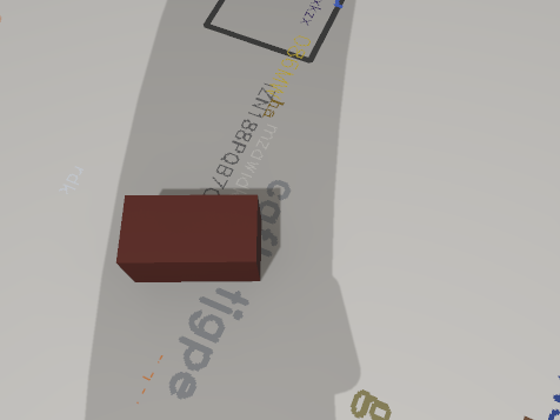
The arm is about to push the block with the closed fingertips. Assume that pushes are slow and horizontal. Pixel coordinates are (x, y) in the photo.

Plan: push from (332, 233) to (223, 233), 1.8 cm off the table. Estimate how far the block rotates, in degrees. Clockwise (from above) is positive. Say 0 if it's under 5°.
0
